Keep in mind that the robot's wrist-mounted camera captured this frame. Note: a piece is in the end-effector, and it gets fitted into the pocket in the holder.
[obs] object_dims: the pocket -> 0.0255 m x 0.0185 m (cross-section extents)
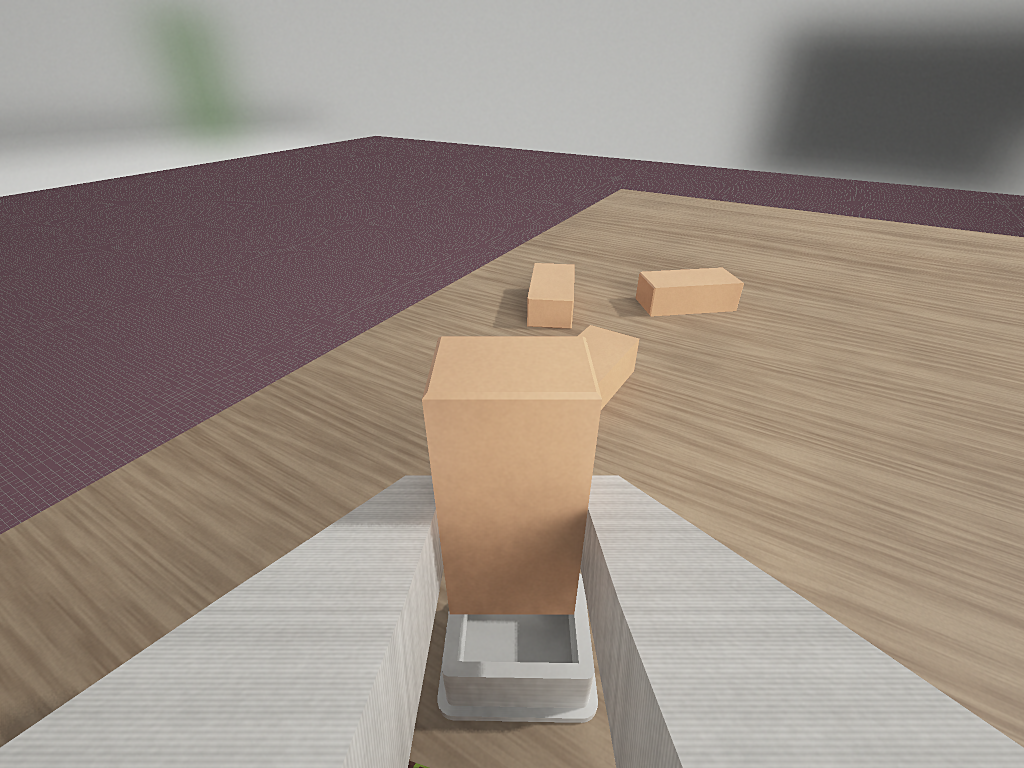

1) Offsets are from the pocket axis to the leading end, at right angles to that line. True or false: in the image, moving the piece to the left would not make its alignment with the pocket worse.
False

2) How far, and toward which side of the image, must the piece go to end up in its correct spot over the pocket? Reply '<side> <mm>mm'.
right 1.4mm

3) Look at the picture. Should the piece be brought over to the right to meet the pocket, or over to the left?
right
